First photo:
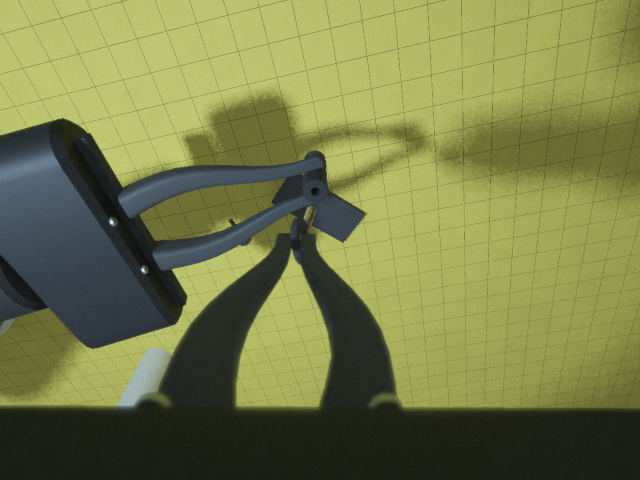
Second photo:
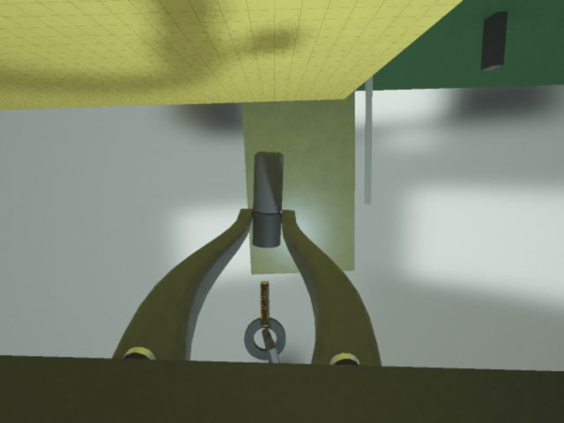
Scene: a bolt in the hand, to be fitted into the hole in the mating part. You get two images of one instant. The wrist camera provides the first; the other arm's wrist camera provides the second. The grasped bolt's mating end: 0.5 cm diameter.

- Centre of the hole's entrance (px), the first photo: (315, 191)
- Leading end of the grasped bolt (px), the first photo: (311, 210)
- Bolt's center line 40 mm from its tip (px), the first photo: (296, 254)
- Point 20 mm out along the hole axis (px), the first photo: (315, 209)
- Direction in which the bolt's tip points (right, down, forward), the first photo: [0.14, -0.55, 0.82]
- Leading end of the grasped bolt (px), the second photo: (264, 281)
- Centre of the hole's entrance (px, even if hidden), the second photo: (266, 244)
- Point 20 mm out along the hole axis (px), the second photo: (265, 281)
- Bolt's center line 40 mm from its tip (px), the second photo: (265, 358)
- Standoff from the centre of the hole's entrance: 19.5 mm
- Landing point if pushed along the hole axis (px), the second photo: (265, 245)
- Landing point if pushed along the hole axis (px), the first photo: (311, 192)
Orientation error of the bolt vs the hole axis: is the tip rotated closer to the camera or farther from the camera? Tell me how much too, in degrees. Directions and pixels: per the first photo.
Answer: Farther, 1°
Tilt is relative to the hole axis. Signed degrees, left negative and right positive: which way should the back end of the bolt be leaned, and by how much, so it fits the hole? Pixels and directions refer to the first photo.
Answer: +9°
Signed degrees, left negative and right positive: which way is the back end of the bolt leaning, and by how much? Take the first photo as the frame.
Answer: -9°
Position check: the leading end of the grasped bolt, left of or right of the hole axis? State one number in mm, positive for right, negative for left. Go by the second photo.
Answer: -0.3
